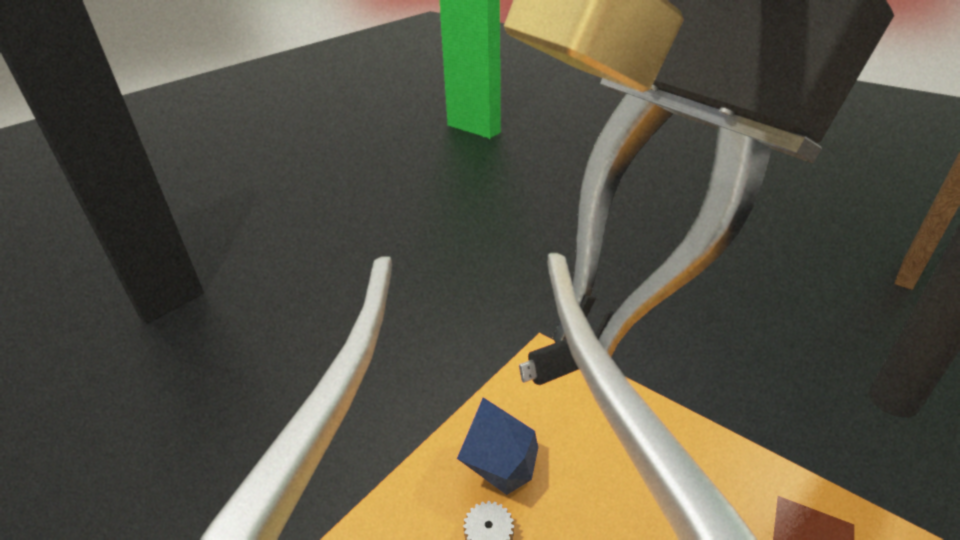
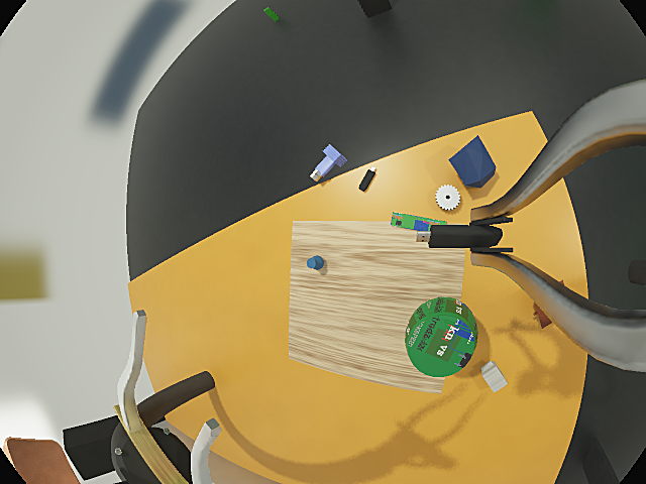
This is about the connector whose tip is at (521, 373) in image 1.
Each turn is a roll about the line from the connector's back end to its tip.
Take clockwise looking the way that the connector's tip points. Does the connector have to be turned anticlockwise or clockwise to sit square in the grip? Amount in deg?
32° anticlockwise

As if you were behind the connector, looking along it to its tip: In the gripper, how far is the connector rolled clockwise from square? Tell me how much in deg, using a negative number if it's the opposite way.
32

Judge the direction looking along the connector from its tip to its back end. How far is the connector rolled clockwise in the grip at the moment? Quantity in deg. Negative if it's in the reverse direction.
-32

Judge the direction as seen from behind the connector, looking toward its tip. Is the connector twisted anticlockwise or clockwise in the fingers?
Clockwise
